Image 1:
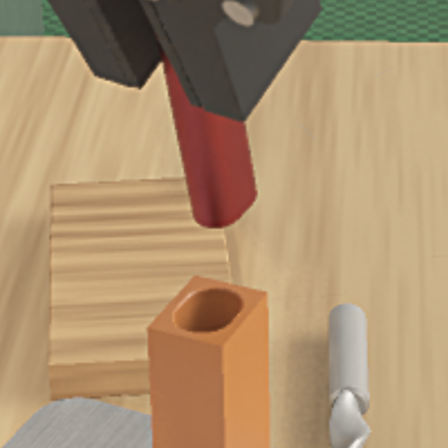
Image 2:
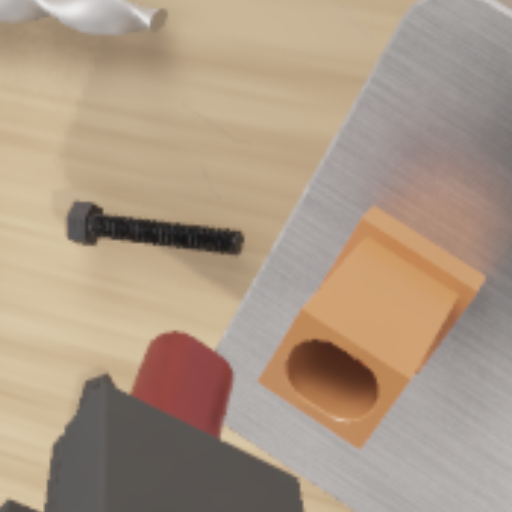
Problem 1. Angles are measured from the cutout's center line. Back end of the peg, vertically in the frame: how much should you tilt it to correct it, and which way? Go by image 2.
6.9°, up
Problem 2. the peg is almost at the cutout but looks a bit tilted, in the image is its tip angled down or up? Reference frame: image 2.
its tip is angled up.
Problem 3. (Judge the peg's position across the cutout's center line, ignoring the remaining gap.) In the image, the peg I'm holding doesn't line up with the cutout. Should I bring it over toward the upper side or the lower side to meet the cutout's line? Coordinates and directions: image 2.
lower
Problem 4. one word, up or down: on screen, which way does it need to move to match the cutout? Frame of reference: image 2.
down
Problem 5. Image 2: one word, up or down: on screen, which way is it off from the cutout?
up
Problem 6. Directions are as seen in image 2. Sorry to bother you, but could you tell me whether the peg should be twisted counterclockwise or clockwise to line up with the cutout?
Counterclockwise
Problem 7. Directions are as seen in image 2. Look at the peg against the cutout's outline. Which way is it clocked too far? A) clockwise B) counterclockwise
A
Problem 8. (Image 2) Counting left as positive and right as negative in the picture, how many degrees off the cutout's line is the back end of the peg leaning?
-13.2°
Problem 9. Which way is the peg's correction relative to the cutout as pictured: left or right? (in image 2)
Right
